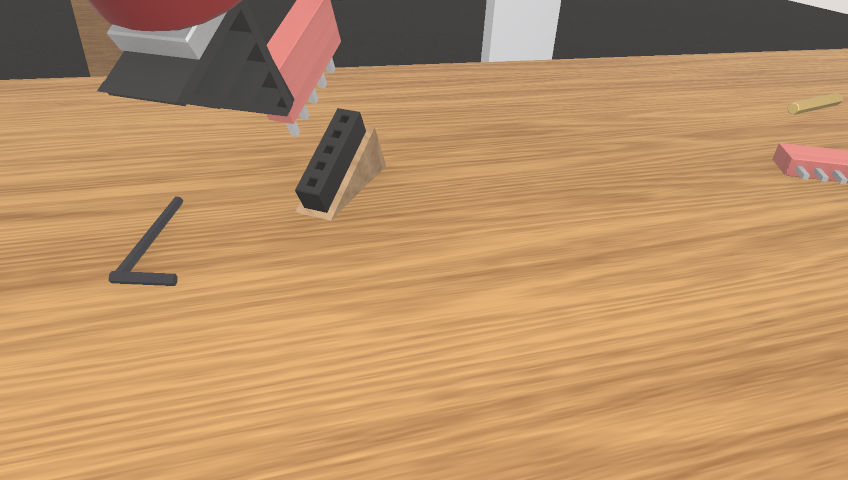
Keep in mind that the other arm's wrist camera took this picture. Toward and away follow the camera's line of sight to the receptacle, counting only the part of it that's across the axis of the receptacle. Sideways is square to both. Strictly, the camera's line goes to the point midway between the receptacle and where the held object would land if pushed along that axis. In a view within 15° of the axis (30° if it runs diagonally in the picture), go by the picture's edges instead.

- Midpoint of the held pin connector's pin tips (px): [314, 101]
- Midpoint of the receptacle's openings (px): [328, 149]
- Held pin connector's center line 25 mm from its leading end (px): [294, 42]
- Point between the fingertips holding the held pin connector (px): [299, 46]
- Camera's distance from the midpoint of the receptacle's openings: 23.1 cm
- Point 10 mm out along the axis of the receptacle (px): [321, 132]
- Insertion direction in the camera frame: [0.12, 0.50, 0.85]
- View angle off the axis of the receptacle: 43 degrees
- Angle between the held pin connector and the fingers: 7 degrees
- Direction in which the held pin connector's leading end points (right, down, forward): [0.10, 0.54, 0.83]
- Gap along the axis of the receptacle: 24.1 mm
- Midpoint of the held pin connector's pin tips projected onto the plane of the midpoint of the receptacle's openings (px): [331, 144]
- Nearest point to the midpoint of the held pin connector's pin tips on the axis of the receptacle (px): [310, 105]

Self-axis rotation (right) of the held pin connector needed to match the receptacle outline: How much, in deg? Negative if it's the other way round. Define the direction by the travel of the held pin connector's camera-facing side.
-1

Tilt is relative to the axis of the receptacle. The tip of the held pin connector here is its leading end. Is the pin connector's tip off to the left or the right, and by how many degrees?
The left, 2°

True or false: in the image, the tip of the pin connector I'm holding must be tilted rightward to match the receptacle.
True

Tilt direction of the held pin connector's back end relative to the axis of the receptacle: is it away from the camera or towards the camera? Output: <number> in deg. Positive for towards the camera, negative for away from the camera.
-2

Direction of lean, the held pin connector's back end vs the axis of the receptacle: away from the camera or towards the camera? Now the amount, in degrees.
Away, 2 degrees
